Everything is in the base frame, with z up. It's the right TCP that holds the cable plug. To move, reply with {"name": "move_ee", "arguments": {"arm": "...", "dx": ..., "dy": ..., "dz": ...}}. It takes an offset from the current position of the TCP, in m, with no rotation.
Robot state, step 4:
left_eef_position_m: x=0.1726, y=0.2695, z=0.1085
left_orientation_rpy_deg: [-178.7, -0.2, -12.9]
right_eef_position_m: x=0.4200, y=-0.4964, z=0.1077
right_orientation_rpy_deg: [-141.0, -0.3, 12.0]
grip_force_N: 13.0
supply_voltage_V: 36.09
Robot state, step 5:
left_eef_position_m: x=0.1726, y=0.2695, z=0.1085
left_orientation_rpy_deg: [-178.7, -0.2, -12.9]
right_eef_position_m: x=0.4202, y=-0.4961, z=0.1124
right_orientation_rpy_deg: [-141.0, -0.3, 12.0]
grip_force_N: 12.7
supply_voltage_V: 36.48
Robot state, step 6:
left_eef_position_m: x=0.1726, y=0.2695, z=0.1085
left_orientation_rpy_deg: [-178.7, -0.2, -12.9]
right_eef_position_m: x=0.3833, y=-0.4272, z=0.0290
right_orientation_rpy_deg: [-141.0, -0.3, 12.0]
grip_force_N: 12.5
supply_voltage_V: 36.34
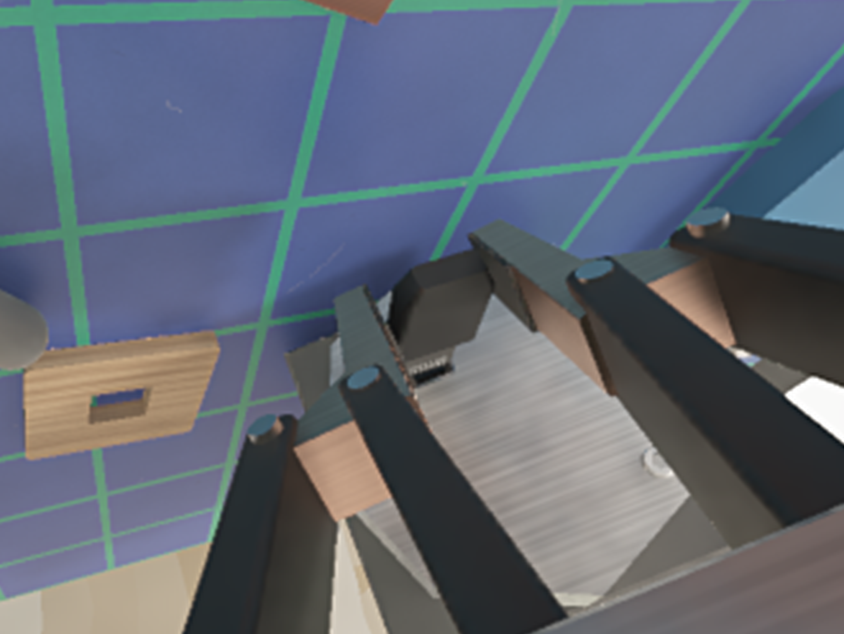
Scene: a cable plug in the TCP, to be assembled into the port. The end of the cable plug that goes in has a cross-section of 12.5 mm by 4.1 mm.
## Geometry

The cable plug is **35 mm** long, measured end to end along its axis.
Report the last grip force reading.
12.5 N
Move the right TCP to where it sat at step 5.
{"name": "move_ee", "arguments": {"arm": "right", "dx": 0.0369, "dy": -0.0689, "dz": 0.0834}}
